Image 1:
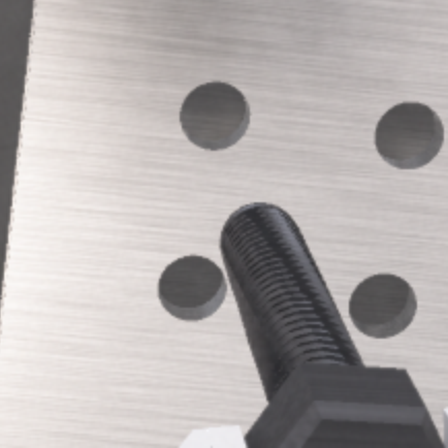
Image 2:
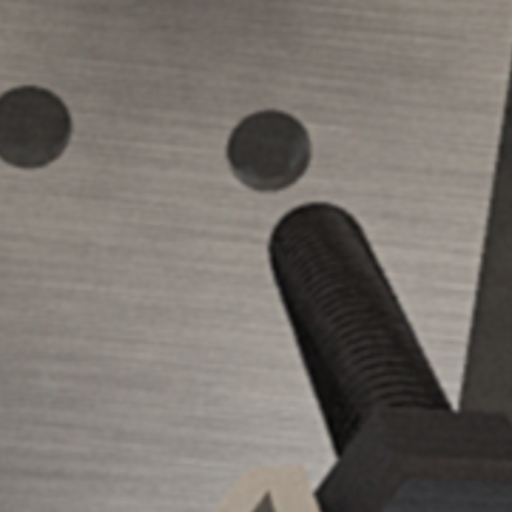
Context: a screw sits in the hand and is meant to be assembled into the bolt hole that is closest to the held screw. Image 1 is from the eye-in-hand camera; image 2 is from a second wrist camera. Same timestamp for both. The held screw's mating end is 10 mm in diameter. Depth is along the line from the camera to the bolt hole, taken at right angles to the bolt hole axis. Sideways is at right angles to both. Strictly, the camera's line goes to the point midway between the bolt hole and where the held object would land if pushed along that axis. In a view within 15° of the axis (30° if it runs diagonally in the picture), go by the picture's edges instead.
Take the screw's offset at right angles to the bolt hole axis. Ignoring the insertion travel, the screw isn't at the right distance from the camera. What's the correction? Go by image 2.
Move it farther from the camera.
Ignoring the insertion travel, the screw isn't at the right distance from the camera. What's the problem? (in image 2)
It's too close to the camera.
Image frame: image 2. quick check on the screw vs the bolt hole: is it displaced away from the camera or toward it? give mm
toward the camera, 4 mm
